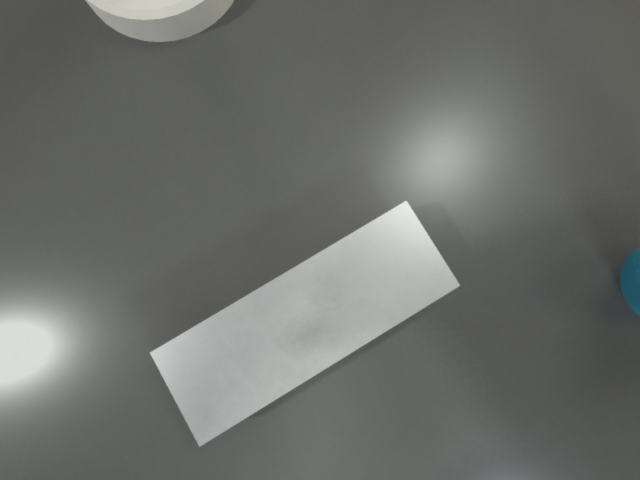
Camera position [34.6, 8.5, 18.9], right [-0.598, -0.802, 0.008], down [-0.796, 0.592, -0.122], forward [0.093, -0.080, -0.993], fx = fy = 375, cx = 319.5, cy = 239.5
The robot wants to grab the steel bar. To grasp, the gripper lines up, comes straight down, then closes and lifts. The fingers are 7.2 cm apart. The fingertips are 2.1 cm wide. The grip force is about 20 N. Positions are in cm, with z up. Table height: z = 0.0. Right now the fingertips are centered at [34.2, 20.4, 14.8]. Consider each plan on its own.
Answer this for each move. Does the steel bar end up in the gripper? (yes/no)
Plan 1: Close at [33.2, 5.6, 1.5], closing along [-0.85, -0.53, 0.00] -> no
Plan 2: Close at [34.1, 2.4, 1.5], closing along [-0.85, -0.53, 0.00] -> no
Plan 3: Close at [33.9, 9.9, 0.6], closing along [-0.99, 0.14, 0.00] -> yes
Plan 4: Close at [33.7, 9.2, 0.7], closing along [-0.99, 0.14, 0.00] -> yes
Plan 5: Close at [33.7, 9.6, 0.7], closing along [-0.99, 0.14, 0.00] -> yes
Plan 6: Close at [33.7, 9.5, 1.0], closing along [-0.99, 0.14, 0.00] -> yes
